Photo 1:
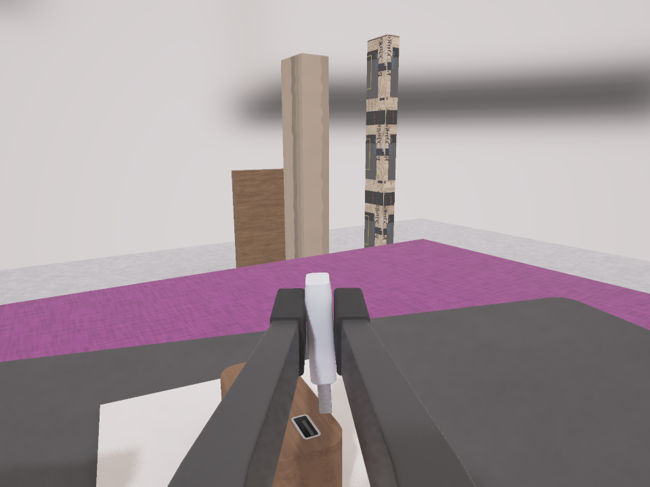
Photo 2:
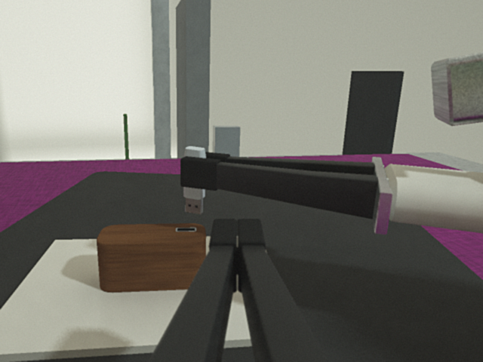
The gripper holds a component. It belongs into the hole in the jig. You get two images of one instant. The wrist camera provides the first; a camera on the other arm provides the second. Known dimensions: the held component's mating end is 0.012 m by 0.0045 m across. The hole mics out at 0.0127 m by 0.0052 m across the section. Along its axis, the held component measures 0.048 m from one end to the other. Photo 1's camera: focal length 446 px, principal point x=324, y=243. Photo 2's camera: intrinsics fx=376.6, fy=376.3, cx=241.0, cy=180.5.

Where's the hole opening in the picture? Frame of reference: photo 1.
x=305, y=426
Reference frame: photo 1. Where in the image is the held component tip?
x=325, y=403
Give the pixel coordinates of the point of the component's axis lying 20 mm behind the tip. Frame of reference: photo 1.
x=322, y=353
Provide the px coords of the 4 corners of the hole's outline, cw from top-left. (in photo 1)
x=292, y=418, x=305, y=415, x=319, y=434, x=305, y=438
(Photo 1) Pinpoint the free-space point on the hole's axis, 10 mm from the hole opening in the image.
x=305, y=402
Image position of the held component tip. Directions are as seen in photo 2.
x=194, y=212
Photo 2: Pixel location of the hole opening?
x=186, y=229
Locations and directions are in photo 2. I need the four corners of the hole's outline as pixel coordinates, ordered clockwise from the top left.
x=177, y=228, x=194, y=228, x=195, y=230, x=177, y=231
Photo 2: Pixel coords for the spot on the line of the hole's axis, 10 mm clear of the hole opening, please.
x=186, y=216
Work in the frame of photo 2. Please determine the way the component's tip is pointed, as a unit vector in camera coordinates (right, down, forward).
[-0.06, 0.94, 0.33]
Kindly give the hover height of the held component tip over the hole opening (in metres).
0.011
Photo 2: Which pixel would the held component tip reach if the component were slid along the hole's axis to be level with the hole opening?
x=194, y=226
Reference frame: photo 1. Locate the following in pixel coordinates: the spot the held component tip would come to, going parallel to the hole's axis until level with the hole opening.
x=325, y=431
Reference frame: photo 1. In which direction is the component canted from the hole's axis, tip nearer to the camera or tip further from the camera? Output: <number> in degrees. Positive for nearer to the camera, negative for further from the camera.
-2
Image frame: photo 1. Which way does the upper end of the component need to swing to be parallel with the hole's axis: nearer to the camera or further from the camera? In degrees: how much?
2 degrees further
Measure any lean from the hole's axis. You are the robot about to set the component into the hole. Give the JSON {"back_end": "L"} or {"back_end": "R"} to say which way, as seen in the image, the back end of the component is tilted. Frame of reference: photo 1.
{"back_end": "L"}
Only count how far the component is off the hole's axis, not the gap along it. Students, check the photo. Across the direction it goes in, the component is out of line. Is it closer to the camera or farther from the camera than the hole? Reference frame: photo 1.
Closer
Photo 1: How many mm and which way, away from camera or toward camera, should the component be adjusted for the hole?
3 mm away from the camera.
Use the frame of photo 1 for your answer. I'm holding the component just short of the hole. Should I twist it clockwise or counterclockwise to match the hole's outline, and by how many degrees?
Counterclockwise, 24 degrees.
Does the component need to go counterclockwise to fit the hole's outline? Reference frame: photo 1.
Yes
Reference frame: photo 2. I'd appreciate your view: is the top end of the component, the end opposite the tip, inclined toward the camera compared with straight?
Yes
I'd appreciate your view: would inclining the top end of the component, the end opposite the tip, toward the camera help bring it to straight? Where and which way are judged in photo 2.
No
